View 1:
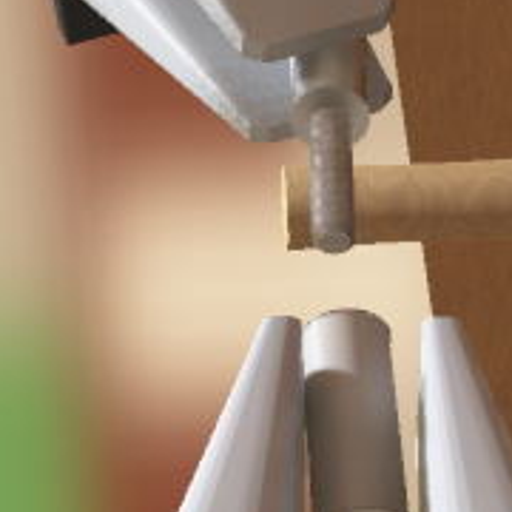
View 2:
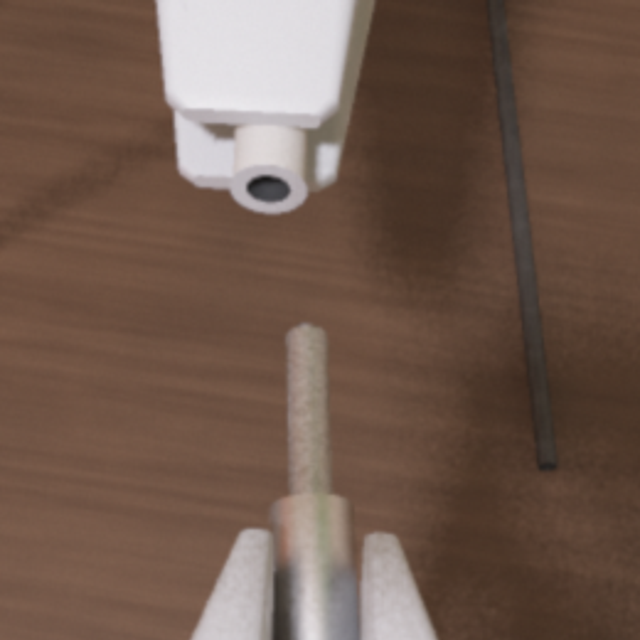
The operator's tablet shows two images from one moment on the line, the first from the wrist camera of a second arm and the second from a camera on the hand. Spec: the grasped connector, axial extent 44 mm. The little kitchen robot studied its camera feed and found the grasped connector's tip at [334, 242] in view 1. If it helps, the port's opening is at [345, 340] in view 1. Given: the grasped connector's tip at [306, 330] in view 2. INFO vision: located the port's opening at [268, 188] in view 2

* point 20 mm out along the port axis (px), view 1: [330, 170]
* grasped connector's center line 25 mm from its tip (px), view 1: [328, 77]
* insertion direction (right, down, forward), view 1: [0.08, 0.80, -0.59]
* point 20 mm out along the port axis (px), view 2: [257, 371]
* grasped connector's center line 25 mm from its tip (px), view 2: [314, 581]
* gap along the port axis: 15 mm
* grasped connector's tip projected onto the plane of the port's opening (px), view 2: [313, 191]
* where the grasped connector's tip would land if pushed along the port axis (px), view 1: [345, 374]
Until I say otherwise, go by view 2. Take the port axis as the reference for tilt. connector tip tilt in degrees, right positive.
-4
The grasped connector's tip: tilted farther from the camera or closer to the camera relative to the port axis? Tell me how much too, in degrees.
closer, 2°
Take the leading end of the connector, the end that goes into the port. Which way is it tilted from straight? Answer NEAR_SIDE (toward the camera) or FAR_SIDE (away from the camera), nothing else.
NEAR_SIDE
